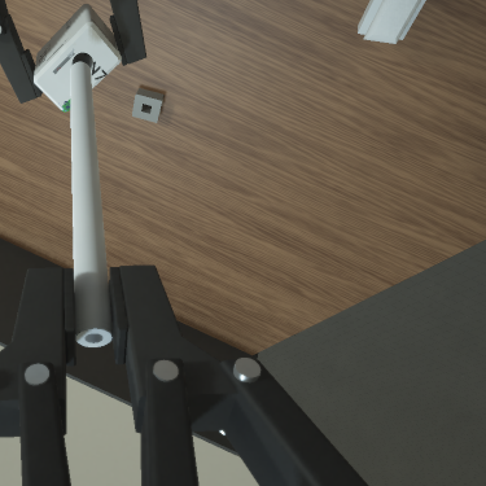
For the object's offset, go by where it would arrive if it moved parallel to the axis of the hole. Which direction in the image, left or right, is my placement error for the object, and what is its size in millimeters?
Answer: Left, 1.5 mm
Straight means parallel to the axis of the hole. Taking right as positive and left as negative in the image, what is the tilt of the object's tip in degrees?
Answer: 2°
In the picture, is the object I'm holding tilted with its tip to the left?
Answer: No
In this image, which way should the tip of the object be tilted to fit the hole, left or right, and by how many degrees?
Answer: Left, 2 degrees
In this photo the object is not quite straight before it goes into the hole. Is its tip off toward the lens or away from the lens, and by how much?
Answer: Toward the lens, 9°
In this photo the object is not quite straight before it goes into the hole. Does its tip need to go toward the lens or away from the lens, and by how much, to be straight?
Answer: Away from the lens, 9°
